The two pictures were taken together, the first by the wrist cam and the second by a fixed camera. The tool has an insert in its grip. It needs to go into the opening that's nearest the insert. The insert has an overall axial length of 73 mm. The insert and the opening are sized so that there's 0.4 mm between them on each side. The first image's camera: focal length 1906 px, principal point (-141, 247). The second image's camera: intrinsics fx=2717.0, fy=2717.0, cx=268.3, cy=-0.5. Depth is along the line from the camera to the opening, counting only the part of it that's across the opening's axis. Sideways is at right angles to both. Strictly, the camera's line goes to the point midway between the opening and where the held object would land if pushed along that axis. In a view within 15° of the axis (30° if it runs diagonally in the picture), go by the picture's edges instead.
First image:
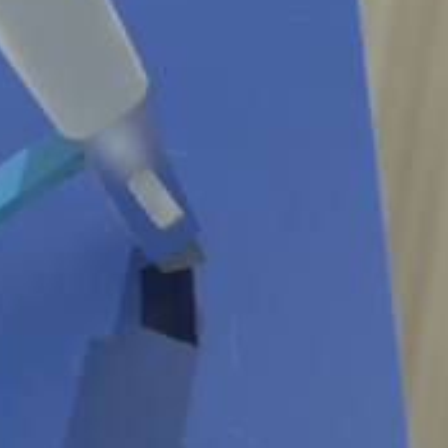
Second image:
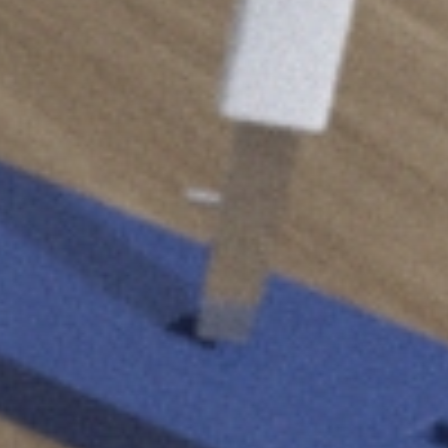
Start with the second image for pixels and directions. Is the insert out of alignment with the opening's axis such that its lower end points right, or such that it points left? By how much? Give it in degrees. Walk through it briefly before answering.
Lower end at (221, 334)
30 mm back along its center line: (270, 111)
If it were straight, that would be at (226, 151)
The difference has a component of 44.1 px right
At about 8.63 px/mm, that's 44.1 / 8.63 = 5.1 mm
Its top leans asin(5.1 / 30) = 10° that way, so its lower end points left
Answer: Left, 10 deg
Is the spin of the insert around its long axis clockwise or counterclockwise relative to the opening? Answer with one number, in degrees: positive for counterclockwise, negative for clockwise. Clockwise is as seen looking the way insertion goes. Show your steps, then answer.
Across its lower end, its midline runs from (197, 330) to (246, 338)
Matched to the opening, that would run from (199, 325) to (243, 344)
So it's rolled about 29° counterclockwise
Answer: 29
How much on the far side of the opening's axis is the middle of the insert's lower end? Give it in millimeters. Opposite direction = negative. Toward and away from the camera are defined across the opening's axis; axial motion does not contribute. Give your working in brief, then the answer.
The second image: lower end at (221, 334), opening at (195, 328)
The first image: lower end at (166, 242), opening at (168, 296)
Let g be the gap along the axis, d the offset away from the second image's camera, and s the offset to the right in the second image
s ≈ 3.3 mm
In the second image it looks -0.7 mm out along the axis: 0.7 g + 0.72 d - 0.01 s = -0.7
In the first image it looks 3.5 mm out along the axis: 0.41 g - 0.71 d + 0.57 s = 3.5
Solving: g = 0.9 mm, d = -1.8 mm
Answer: -1.8
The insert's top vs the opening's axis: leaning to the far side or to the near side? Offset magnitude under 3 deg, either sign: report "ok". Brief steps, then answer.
Lower end at (221, 334)
30 mm back along its center line: (270, 111)
If it were straight, that would be at (226, 151)
The difference has a component of 52.7 px to the far side
At about 5.76 px/mm, that's 52.7 / 5.76 = 9.1 mm
Its top leans asin(9.1 / 30) = 18° that way, so its lower end points to the near side
Answer: Far side
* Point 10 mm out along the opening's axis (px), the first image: (190, 237)
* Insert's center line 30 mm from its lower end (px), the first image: (55, 39)
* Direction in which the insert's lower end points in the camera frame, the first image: [0.35, 0.38, 0.85]
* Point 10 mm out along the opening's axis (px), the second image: (196, 270)
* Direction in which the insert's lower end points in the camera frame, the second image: [-0.20, 0.92, 0.35]
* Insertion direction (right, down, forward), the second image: [-0.03, 0.78, 0.63]
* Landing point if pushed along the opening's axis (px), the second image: (221, 339)
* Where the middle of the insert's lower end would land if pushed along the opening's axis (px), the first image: (164, 247)
